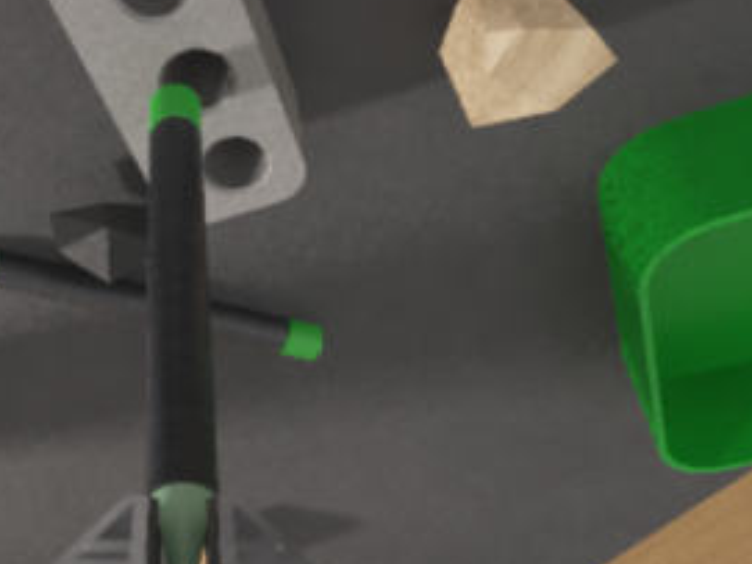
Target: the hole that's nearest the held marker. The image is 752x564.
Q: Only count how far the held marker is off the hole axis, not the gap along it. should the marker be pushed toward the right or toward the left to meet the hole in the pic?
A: toward the right

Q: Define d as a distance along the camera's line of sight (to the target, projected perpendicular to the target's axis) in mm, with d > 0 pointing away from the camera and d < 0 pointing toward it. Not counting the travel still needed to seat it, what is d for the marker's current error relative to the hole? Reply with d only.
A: 3.5
